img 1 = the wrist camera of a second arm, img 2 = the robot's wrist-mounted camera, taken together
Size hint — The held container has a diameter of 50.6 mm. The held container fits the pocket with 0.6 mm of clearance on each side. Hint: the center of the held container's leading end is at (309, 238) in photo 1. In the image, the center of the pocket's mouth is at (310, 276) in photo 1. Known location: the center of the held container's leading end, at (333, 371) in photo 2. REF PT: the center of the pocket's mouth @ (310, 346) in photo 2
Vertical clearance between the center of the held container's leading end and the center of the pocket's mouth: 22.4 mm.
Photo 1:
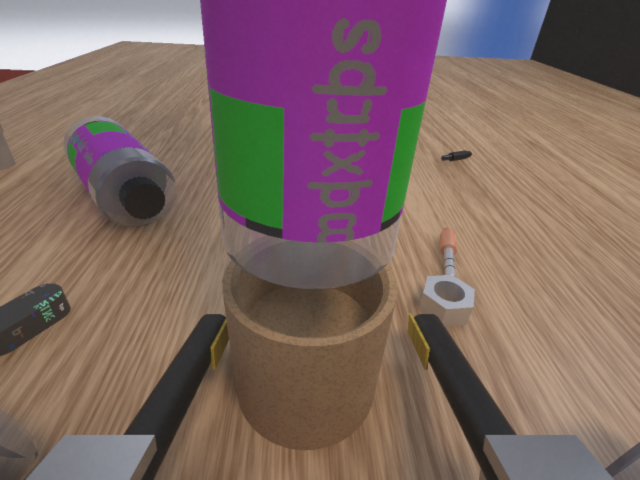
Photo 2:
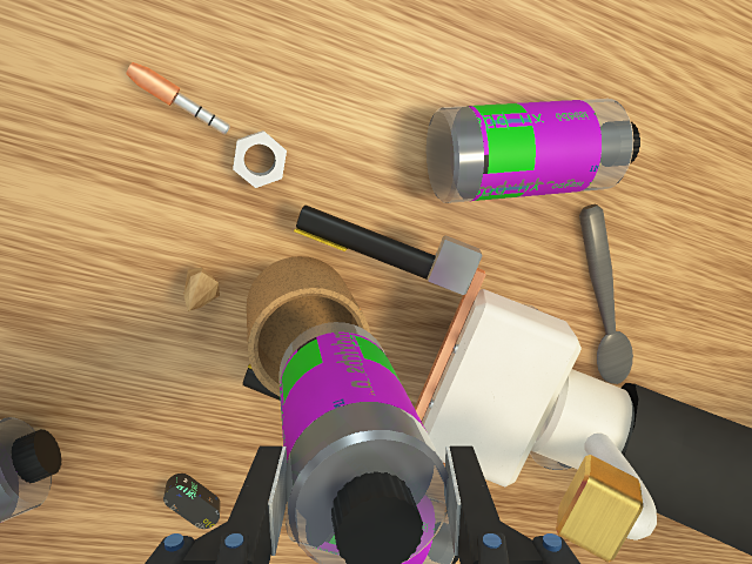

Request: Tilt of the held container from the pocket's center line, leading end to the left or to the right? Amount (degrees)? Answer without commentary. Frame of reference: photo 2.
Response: right, 2 degrees

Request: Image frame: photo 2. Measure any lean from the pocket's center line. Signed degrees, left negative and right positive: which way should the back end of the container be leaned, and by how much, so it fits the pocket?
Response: +2°

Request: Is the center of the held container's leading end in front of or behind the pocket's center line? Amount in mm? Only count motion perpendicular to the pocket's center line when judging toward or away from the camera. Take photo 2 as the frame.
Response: behind, 6 mm

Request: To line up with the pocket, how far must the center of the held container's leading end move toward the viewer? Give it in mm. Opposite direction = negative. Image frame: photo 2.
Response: 6
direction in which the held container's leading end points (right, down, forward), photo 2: [-0.19, -0.26, 0.95]
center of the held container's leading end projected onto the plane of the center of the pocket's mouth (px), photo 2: (326, 352)
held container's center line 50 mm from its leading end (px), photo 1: (320, 53)

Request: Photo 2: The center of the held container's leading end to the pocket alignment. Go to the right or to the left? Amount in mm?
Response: left, 7 mm

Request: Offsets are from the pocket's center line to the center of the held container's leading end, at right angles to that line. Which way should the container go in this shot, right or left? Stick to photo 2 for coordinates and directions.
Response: It should go left.
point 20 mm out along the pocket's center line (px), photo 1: (312, 229)
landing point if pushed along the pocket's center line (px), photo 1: (307, 293)

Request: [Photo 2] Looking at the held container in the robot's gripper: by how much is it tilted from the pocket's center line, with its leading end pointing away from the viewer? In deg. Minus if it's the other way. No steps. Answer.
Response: 2

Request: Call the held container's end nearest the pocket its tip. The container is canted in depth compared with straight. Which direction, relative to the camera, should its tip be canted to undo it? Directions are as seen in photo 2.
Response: Toward the camera
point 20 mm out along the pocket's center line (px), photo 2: (315, 363)
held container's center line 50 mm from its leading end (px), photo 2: (348, 424)
